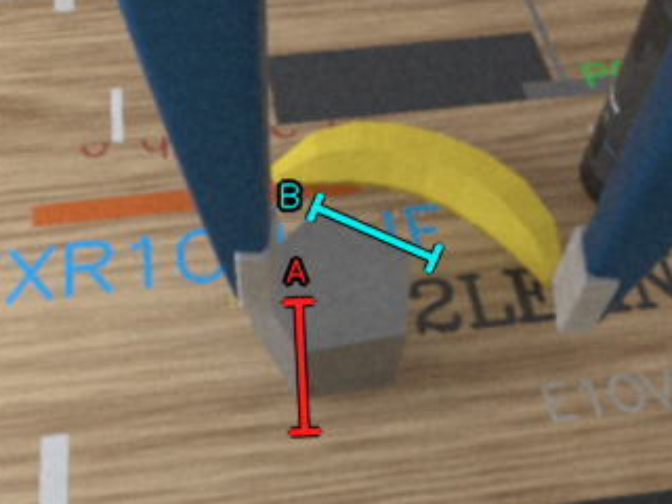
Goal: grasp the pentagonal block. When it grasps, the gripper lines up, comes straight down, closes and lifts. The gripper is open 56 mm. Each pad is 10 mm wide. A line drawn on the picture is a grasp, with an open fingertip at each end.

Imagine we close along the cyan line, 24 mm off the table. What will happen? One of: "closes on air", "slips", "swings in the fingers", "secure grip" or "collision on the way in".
closes on air
